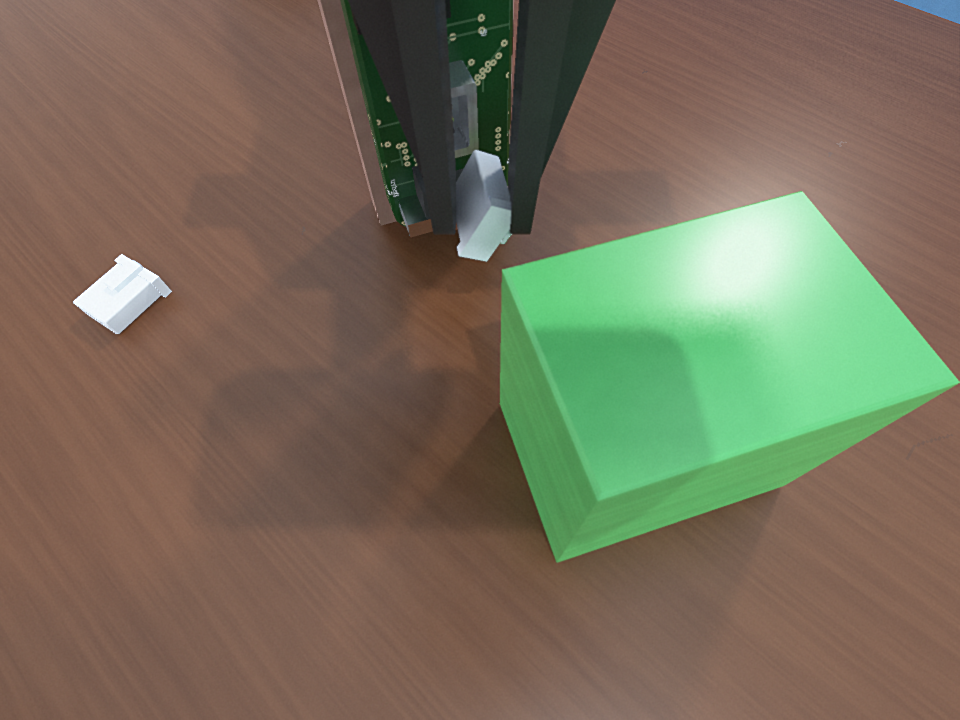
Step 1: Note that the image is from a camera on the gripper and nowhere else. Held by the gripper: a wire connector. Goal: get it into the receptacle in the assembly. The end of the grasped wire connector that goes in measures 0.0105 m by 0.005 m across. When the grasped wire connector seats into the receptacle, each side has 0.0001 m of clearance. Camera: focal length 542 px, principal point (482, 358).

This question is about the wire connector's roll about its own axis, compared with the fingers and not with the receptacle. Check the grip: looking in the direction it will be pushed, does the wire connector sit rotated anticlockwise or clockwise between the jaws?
It sits rotated clockwise between the jaws.
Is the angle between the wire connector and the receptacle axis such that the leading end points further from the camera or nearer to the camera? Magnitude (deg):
further, 3.0°
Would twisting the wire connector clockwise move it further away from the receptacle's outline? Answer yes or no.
Yes
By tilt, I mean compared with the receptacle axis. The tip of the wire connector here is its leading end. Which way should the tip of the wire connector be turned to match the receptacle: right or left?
Left
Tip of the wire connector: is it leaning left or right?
Right.
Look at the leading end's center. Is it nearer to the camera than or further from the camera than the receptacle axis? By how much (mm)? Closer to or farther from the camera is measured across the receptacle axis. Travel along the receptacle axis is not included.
further, 4.6 mm
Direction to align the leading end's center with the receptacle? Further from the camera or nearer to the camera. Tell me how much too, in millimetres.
nearer, 4.6 mm
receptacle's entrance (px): (454, 125)
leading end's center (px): (473, 175)
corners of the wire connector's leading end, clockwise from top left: (474, 148), (499, 155), (472, 199), (448, 193)
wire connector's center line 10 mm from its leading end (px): (484, 216)
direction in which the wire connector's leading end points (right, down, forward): [-0.19, -0.86, 0.48]
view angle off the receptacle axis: 40.4°
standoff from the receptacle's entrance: 8.2 mm
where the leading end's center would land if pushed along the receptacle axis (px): (459, 145)
